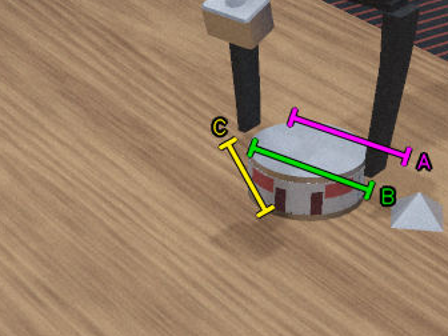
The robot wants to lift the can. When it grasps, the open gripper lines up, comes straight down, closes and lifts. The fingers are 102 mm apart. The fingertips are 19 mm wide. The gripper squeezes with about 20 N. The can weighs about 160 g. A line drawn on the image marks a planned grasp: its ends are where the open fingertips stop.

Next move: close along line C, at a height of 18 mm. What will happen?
It slips out as the fingers close.
